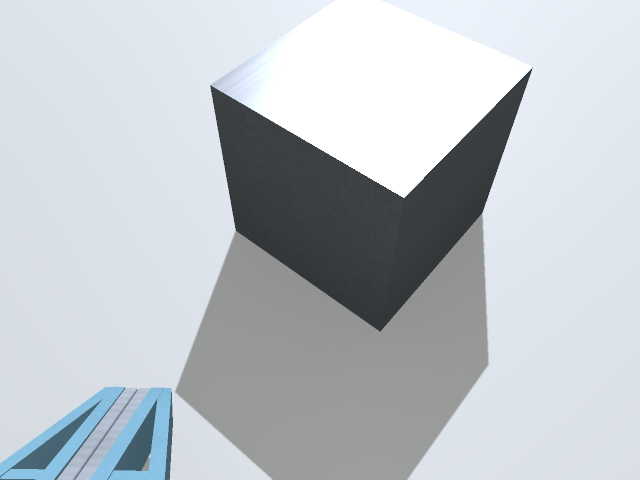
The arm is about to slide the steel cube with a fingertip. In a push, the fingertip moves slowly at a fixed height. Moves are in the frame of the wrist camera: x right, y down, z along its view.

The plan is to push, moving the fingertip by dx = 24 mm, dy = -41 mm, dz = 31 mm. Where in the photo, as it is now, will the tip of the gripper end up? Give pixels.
[275, 206]

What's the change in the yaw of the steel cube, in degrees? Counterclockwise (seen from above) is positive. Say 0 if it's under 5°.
-17

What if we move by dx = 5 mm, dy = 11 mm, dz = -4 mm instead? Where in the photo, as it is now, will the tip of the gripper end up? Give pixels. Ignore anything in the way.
[162, 468]

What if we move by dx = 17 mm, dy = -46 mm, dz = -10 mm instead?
[214, 165]
